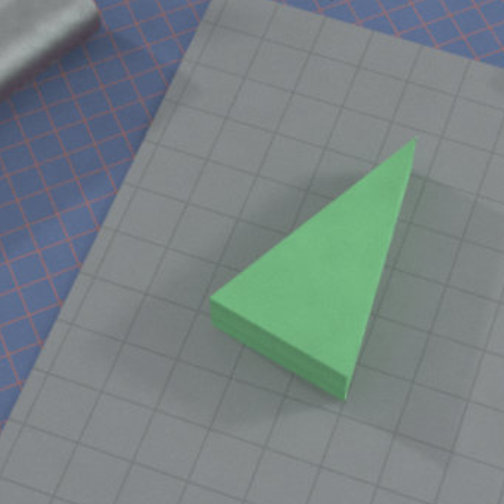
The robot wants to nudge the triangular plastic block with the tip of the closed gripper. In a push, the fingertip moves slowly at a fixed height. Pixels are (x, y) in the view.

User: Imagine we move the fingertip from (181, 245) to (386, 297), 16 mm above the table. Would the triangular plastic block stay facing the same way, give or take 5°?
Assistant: No.
